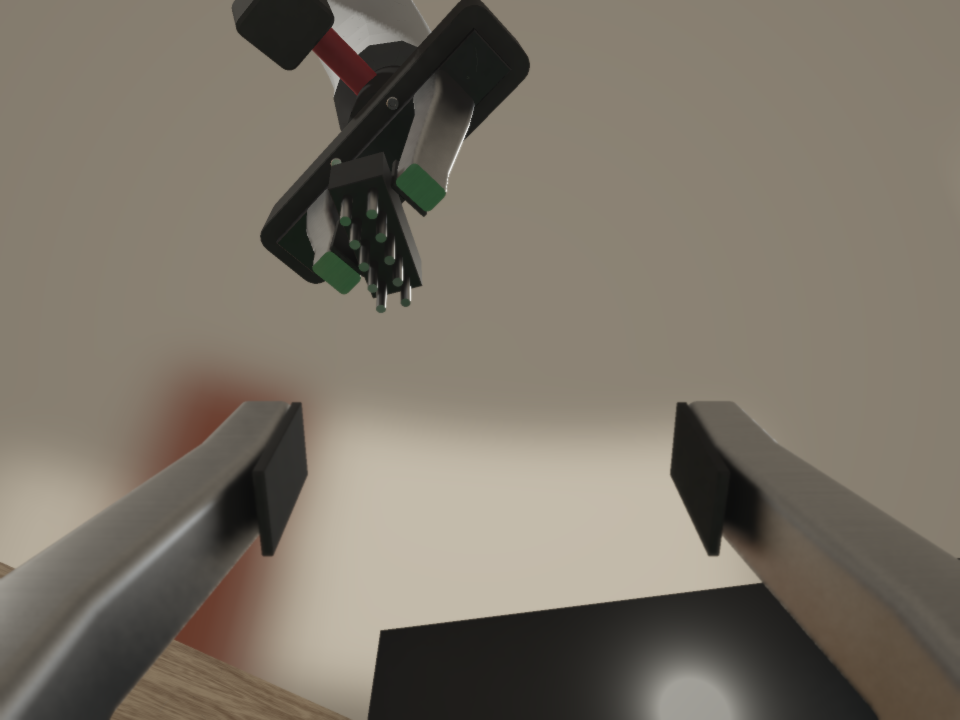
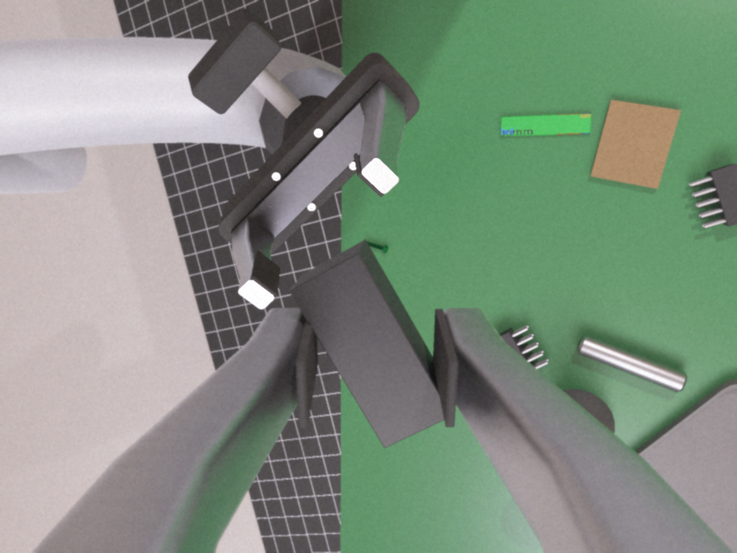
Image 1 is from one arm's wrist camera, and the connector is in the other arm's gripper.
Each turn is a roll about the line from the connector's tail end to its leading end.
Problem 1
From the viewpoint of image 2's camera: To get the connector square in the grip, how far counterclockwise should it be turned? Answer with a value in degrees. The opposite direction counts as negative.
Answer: -29.8

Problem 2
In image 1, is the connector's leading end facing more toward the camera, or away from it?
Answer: Toward

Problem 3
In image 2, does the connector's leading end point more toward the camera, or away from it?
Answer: Away
